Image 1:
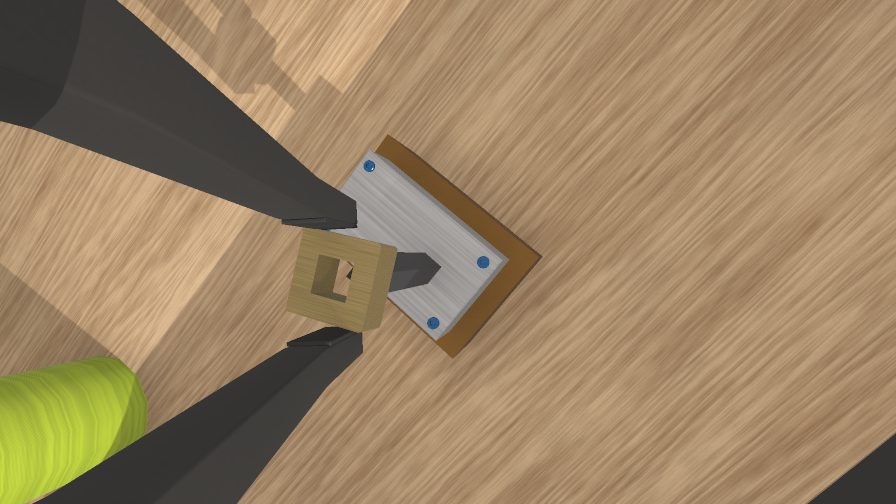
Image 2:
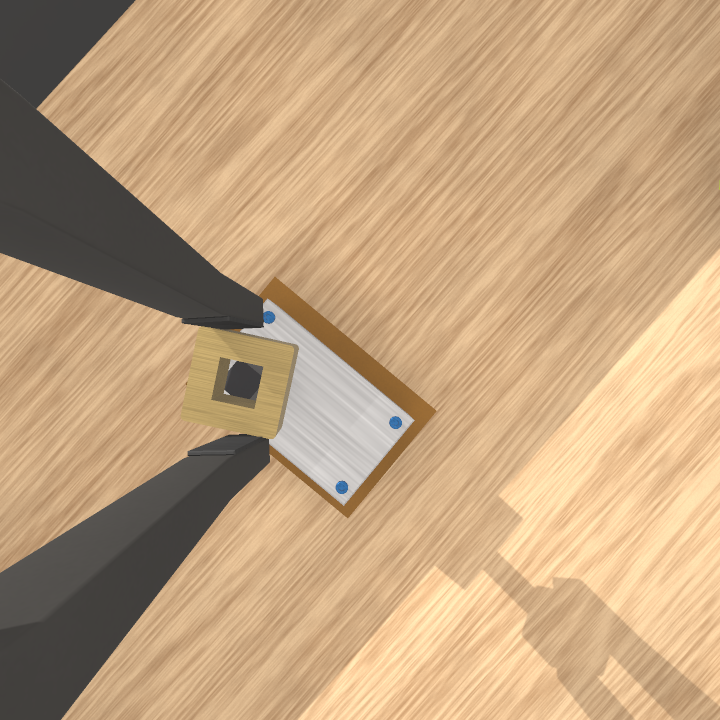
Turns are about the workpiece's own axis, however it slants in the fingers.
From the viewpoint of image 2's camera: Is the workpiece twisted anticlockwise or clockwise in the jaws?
clockwise

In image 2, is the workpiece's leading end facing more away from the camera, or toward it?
away

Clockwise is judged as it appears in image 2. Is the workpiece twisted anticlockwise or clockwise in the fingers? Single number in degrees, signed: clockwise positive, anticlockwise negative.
15

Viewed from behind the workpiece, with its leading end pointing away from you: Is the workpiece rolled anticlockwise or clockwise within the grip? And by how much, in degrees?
15° clockwise

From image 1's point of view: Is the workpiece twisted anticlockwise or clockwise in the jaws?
clockwise
